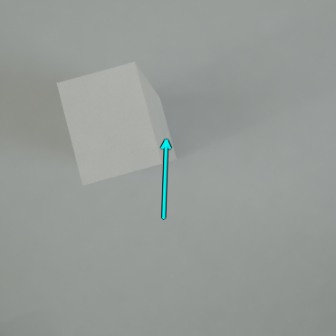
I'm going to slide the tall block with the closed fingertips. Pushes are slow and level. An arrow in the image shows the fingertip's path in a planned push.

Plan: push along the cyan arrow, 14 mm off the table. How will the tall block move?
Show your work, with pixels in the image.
The push goes from [163, 217] to [166, 140].
In the image, it goes mostly up.
The center of mass is at [131, 130]. Projected to the push's height, it's at [141, 134].
The push's line passes right of the center of mass.
Pushing up, right of the center of mass, turns it counterclockwise.
Answer: It slides, and turns counterclockwise by about 30° (seen from above).
